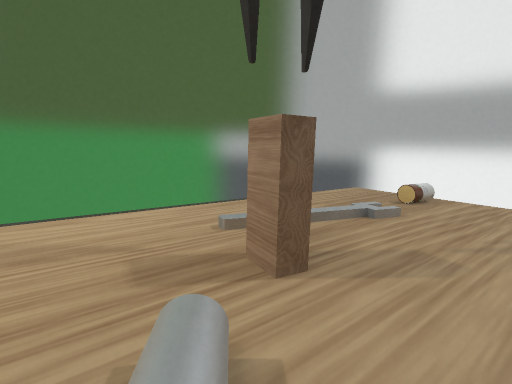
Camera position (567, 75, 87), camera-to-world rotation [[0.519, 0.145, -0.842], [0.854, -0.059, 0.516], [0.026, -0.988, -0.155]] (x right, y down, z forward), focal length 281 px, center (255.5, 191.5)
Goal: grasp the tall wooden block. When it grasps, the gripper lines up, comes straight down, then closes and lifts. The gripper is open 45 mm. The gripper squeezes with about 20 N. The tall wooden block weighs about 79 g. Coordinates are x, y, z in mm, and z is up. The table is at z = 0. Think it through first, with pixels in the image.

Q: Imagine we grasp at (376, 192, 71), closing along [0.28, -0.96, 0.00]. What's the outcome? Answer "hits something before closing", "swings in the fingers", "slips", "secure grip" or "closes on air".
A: Open fingertips: (235, 169) and (274, 167)
Their height above the table: 71 mm
Way in: clear.
The fingers overlap it by 37 mm from their tips.
They meet a corner or a slope.
That's too steep for friction to hold.
Answer: slips
